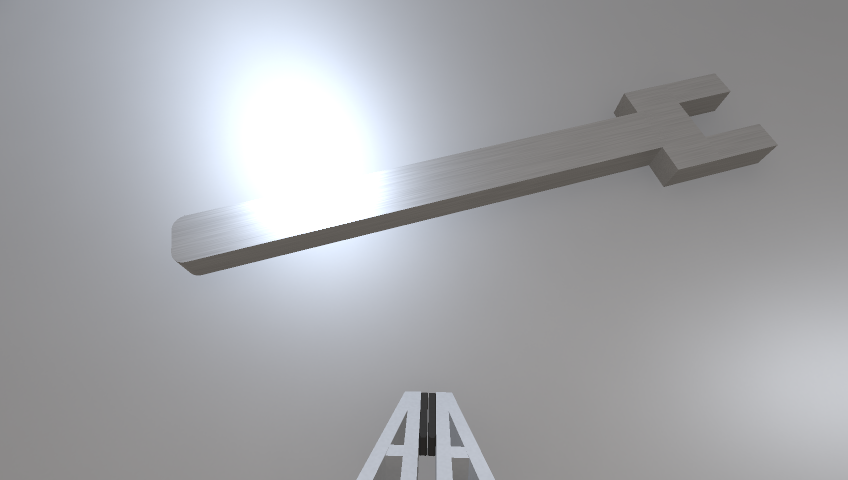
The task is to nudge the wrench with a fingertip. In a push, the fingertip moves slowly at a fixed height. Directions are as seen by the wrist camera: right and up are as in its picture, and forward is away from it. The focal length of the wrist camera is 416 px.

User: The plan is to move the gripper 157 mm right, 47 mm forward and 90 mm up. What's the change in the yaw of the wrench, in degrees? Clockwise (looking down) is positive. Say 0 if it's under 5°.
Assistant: 0

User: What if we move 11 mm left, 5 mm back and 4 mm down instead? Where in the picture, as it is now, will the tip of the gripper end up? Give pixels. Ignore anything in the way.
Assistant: [384, 424]

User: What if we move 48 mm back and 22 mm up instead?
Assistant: [431, 375]
